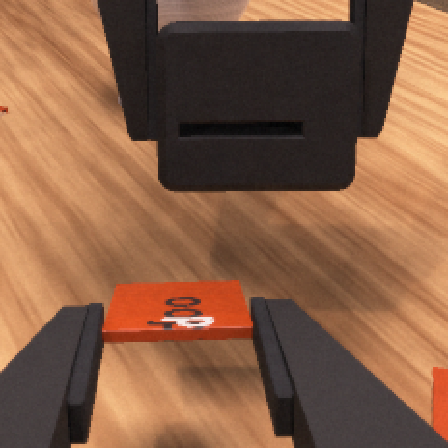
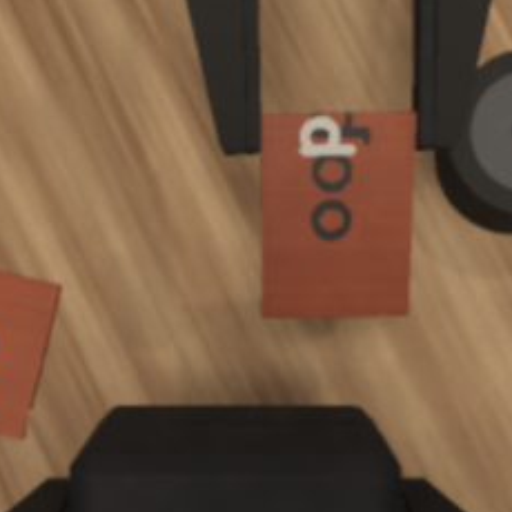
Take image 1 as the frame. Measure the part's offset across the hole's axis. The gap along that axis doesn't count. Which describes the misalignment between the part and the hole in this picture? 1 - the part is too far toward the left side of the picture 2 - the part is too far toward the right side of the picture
1
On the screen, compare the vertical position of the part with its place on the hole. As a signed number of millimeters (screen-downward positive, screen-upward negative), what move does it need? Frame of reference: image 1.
-29 mm
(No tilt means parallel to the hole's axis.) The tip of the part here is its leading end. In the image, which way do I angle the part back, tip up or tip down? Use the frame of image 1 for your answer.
Tip up
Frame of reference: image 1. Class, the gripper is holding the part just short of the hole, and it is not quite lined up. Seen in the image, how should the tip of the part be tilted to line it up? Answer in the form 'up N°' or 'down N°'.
up 5°
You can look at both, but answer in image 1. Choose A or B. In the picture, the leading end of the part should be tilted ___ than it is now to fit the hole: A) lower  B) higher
B
